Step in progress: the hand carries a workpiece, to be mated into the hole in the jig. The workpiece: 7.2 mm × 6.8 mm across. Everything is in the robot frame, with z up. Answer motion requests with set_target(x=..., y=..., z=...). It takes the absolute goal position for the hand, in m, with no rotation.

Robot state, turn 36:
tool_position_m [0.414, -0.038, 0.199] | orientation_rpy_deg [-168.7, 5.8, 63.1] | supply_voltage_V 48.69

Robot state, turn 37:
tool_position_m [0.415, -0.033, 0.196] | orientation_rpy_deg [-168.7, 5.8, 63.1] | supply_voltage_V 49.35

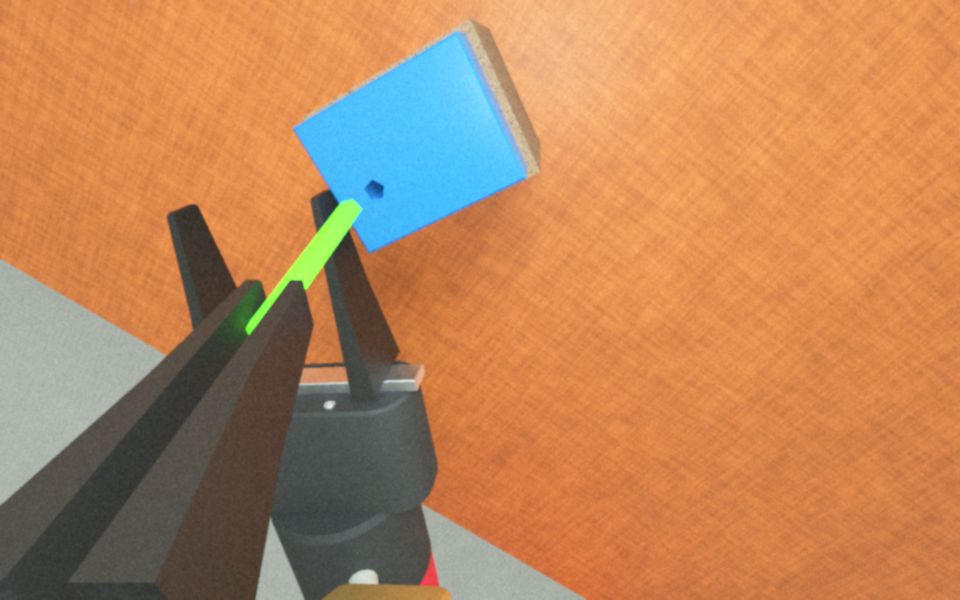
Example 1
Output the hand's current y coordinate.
-0.033
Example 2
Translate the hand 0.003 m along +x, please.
set_target(x=0.418, y=-0.033, z=0.196)
